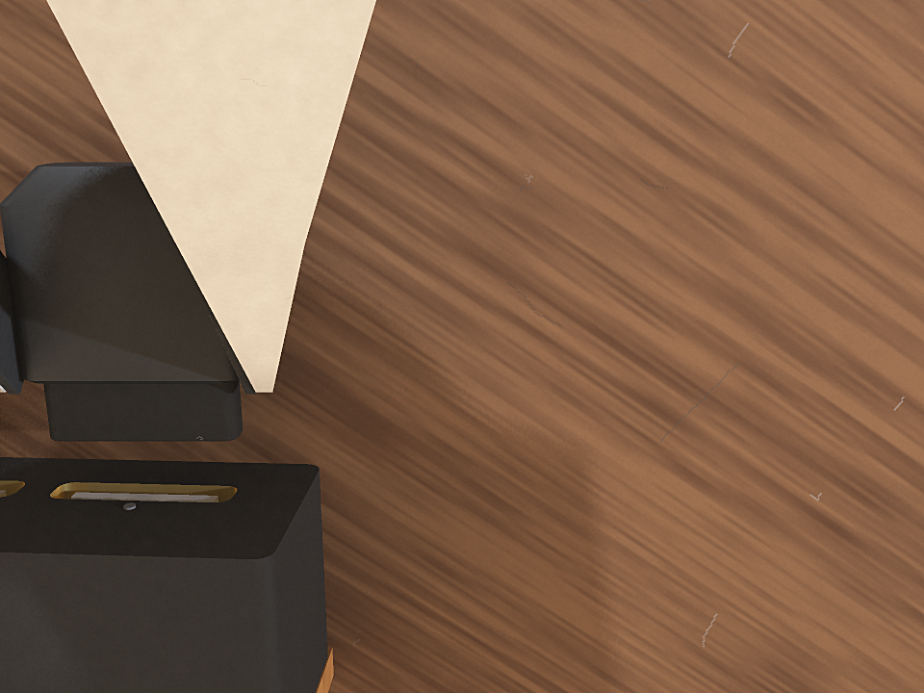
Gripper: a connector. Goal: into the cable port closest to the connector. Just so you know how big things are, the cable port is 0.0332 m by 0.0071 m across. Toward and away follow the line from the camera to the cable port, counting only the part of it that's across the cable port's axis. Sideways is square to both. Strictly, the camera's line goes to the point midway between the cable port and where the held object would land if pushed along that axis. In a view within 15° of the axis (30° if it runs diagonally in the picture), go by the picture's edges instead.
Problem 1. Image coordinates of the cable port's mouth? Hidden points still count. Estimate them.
(144, 492)
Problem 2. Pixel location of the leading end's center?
(147, 434)
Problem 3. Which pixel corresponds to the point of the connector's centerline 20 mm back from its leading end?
(136, 324)
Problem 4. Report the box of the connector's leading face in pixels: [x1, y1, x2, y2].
[51, 427, 241, 441]
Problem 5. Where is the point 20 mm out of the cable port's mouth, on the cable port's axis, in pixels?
(133, 386)
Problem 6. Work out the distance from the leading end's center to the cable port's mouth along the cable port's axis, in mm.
11.5
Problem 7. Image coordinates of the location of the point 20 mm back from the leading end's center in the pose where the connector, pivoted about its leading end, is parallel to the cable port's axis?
(136, 324)
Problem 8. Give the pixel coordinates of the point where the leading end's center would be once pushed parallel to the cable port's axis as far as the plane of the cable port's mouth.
(153, 494)
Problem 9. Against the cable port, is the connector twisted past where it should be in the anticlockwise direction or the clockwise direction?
anticlockwise
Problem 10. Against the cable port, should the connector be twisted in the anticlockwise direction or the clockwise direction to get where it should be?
clockwise
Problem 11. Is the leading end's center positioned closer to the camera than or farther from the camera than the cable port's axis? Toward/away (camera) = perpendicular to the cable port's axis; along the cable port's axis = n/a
closer
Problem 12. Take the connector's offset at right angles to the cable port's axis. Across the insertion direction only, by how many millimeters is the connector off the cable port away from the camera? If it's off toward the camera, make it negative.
-1.6 mm
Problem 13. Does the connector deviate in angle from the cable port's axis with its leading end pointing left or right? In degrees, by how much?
0 degrees
